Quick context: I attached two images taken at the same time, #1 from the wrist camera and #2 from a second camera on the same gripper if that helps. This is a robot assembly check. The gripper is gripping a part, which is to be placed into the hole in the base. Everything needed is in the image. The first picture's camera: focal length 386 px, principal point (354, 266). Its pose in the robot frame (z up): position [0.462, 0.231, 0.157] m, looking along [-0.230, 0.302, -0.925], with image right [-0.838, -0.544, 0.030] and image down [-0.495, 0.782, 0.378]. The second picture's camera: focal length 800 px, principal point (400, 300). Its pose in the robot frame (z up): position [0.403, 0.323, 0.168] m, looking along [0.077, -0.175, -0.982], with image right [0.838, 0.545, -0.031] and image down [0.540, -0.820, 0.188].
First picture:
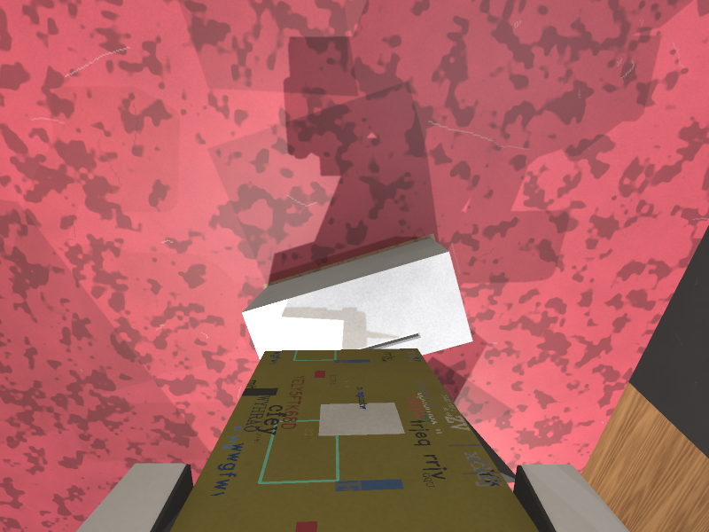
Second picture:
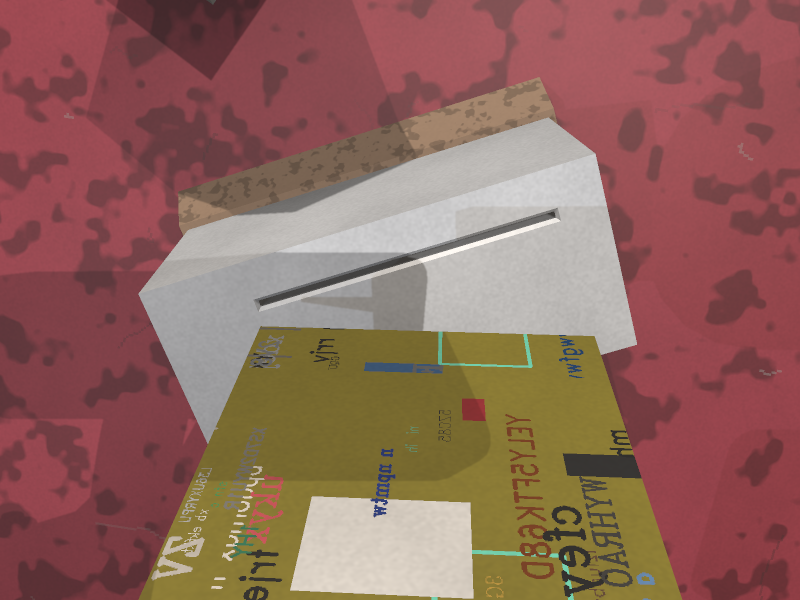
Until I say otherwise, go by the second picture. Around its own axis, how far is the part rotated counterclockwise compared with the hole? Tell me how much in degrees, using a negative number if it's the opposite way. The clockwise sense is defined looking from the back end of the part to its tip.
-17.4
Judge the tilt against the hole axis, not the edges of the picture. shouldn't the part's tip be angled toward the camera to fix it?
no
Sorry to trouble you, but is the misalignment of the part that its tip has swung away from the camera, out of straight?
No
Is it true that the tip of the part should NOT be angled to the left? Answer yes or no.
no
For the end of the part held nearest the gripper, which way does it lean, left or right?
left
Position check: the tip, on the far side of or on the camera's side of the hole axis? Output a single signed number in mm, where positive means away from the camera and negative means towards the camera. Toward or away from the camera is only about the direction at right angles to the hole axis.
8
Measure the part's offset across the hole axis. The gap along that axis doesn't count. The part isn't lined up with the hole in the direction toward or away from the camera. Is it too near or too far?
Too far
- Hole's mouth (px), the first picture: (351, 353)
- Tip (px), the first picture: (342, 350)
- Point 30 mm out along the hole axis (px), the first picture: (348, 393)
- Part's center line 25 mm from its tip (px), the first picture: (344, 379)
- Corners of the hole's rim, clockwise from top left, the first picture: (289, 369), (415, 334), (416, 337), (290, 372)
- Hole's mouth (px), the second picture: (405, 260)
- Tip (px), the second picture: (425, 332)
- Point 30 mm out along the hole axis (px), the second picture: (411, 329)
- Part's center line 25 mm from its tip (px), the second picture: (420, 422)
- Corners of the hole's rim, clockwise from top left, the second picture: (263, 300), (548, 214), (550, 220), (266, 306)
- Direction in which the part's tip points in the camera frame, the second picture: [0.06, -0.45, 0.89]
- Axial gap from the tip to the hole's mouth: 14 mm
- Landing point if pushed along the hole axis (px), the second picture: (421, 301)
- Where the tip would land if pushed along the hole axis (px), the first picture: (344, 335)
